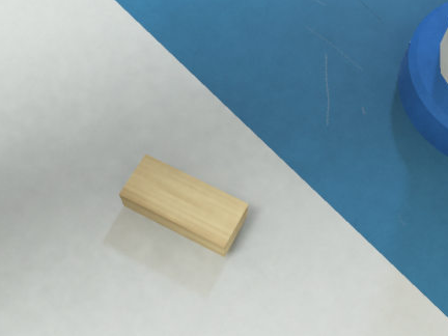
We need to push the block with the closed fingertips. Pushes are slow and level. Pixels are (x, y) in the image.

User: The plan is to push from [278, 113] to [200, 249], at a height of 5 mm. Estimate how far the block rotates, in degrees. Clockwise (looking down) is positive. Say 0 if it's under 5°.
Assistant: 51
